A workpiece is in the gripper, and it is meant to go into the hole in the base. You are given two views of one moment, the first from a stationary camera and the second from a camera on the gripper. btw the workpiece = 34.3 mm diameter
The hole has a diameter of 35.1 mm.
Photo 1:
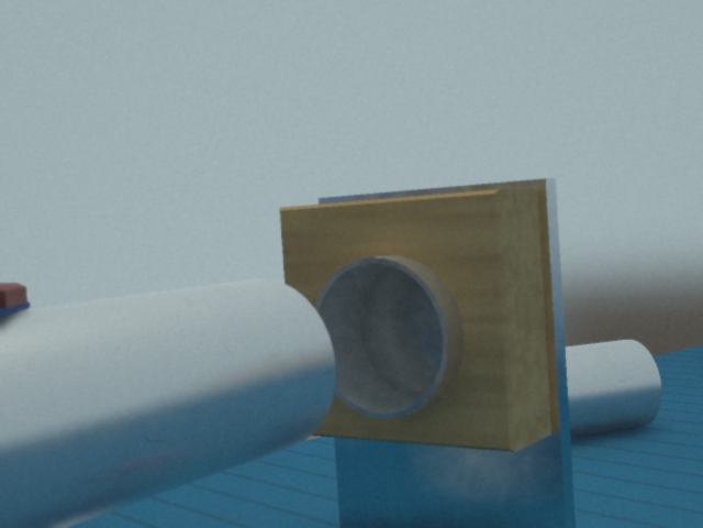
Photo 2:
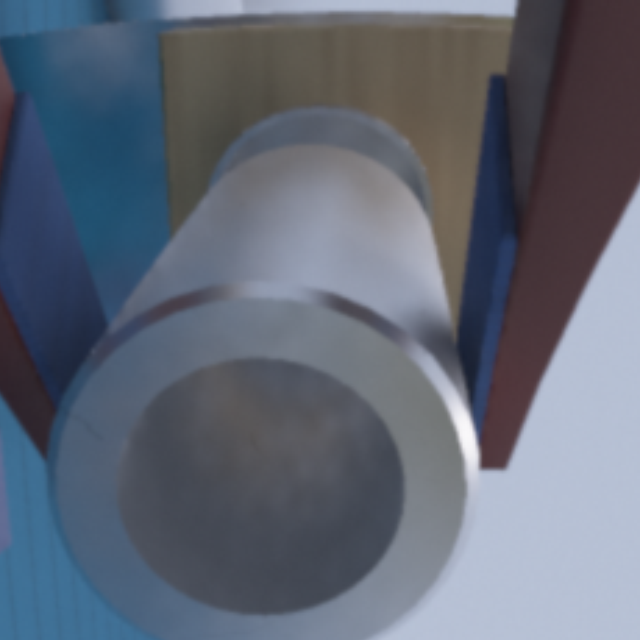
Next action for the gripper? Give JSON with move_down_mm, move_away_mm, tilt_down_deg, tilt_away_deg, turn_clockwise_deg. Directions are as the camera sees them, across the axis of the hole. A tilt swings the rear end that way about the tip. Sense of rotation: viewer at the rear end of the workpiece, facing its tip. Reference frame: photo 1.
{"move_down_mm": 0.1, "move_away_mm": -0.1, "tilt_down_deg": 0, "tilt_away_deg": 0, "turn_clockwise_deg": 0}
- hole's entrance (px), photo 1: (377,338)
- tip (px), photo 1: (266,363)
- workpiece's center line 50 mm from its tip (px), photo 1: (66,412)
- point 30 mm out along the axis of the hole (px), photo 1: (297,356)
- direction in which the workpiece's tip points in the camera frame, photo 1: [0.57, -0.07, 0.82]
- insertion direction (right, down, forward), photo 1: [0.57, -0.07, 0.82]
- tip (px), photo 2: (309,260)
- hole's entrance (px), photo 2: (319,212)
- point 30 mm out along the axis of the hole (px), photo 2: (312,246)
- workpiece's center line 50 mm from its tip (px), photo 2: (287,360)
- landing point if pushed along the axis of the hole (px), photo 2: (319,212)
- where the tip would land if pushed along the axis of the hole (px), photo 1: (376,338)
